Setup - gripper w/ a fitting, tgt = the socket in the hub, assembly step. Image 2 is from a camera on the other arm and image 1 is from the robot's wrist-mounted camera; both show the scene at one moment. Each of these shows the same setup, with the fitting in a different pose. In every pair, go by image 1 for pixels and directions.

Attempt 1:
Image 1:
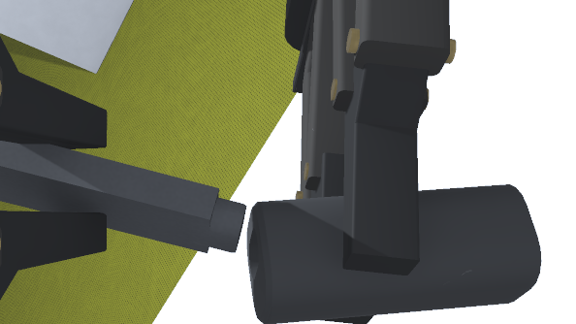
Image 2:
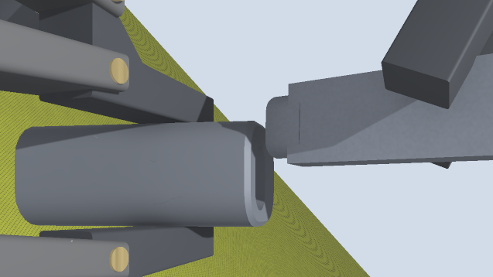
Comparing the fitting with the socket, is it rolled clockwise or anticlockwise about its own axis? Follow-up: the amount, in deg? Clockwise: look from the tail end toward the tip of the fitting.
clockwise, 2°
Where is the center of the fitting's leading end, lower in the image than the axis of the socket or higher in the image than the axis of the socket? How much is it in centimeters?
higher, 0.51 cm
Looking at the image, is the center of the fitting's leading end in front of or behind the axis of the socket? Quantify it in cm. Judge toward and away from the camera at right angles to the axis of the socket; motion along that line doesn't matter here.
in front, 0.97 cm
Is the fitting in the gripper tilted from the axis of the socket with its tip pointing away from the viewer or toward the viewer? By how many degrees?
toward, 8°
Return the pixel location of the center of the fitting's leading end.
(240,229)
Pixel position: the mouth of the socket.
(253,254)
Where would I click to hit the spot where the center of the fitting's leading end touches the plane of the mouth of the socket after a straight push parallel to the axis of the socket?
(258,228)

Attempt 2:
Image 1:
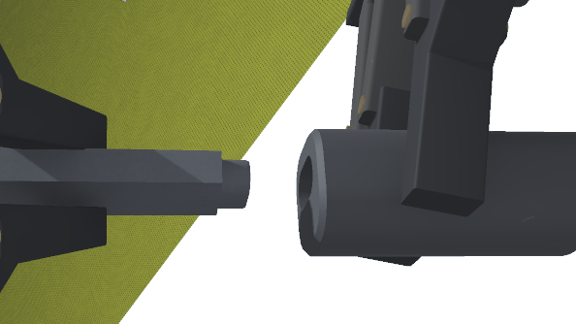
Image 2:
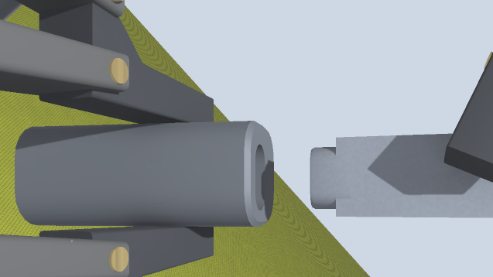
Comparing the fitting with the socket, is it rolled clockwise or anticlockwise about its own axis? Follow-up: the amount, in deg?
0°
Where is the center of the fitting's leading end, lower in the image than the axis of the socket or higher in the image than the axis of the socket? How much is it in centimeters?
lower, 0.04 cm
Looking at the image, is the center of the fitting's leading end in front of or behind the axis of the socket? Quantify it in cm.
behind, 0.01 cm
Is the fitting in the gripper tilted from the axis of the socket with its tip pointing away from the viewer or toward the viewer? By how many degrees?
0°
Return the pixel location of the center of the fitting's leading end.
(246,184)
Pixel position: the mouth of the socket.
(305,183)
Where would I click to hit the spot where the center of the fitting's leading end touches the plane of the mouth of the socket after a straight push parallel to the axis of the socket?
(305,185)

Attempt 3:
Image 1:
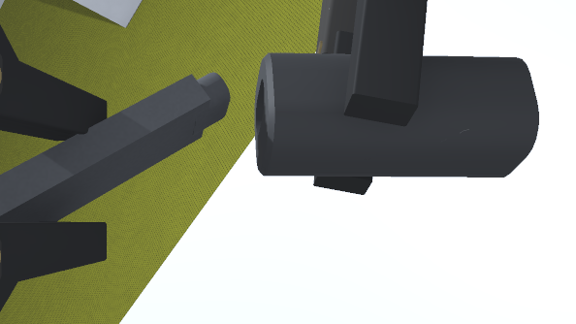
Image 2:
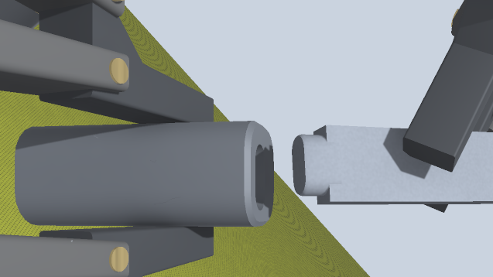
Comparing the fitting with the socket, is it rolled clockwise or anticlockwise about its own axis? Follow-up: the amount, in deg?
clockwise, 5°
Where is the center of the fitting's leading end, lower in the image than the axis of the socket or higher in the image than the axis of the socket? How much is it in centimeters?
higher, 0.25 cm
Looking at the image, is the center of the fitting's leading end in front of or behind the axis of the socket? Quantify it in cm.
in front, 0.14 cm
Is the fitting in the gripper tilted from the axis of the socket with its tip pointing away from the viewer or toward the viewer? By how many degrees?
away, 21°
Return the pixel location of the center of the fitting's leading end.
(218,95)
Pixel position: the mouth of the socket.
(259,107)
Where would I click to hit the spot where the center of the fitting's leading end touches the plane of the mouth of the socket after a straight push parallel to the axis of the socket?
(260,95)

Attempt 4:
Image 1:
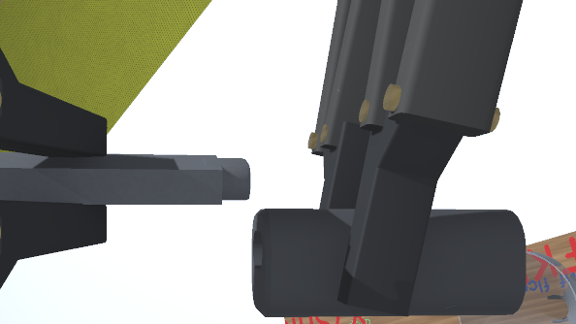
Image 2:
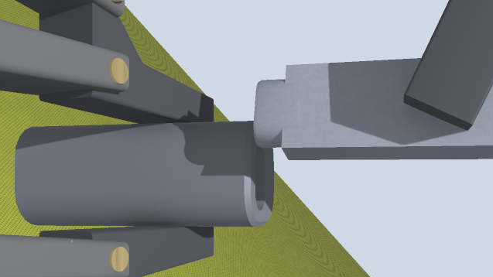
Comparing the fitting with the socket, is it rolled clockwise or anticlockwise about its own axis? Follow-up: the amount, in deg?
clockwise, 15°
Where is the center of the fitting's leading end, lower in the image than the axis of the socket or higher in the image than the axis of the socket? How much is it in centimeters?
higher, 1.50 cm
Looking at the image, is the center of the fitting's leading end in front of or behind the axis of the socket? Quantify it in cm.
in front, 1.15 cm
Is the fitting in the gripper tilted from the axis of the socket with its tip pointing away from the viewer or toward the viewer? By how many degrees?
0°
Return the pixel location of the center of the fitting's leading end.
(246,178)
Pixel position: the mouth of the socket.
(257,250)
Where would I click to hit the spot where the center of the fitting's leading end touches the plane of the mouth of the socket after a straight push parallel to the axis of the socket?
(265,178)

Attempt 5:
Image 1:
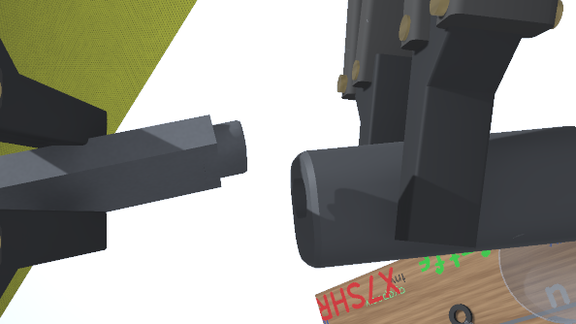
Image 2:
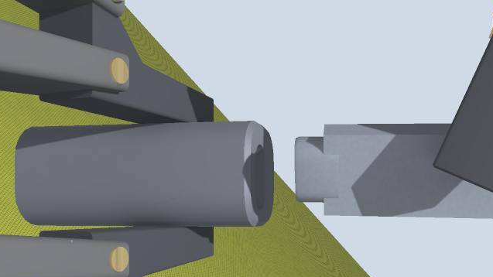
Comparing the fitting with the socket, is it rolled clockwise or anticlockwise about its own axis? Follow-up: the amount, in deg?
anticlockwise, 27°
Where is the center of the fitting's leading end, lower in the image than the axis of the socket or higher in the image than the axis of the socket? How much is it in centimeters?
higher, 1.14 cm
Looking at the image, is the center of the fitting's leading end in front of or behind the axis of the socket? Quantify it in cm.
in front, 0.01 cm
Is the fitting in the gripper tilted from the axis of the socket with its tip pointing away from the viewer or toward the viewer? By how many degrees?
0°
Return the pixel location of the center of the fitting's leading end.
(243,146)
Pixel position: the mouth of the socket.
(299,197)
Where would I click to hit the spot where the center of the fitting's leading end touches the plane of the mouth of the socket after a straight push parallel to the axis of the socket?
(294,141)

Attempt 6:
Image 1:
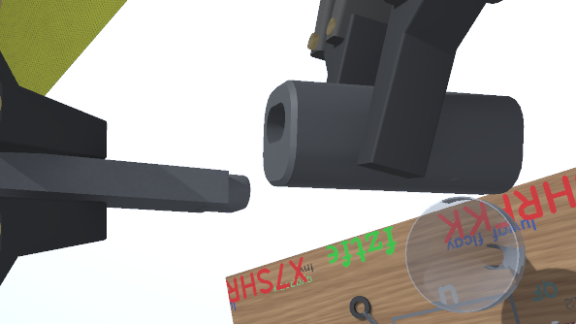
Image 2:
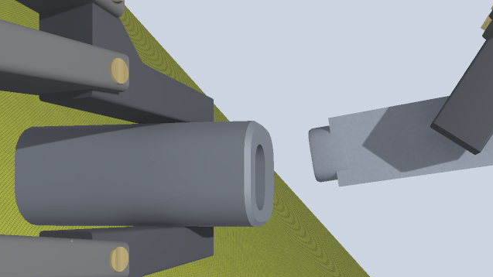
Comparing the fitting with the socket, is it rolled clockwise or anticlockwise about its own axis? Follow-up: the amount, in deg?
anticlockwise, 7°
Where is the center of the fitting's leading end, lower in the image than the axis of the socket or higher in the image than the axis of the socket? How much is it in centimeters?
lower, 1.61 cm
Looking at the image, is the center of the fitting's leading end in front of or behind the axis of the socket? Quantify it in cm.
in front, 0.78 cm
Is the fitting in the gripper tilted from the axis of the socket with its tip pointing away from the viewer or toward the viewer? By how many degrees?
away, 8°
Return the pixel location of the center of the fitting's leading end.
(239,194)
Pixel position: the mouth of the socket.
(275,123)
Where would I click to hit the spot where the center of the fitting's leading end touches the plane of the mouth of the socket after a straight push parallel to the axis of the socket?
(281,196)
